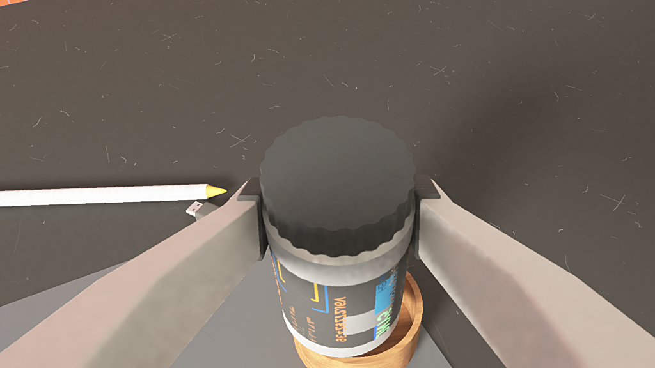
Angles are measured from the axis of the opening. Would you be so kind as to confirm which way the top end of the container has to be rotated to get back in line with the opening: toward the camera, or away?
Away
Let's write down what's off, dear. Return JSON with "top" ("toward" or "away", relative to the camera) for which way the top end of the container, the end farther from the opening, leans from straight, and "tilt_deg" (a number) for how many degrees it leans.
{"top": "toward", "tilt_deg": 5}
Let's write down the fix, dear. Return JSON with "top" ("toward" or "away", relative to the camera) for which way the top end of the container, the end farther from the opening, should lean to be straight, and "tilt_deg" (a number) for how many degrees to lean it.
{"top": "away", "tilt_deg": 5}
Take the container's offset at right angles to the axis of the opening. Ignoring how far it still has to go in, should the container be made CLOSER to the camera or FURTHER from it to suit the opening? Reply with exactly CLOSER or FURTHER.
FURTHER
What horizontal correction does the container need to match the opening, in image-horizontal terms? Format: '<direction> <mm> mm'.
right 5.5 mm
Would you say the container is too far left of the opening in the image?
Yes
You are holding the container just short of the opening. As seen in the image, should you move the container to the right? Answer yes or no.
Yes
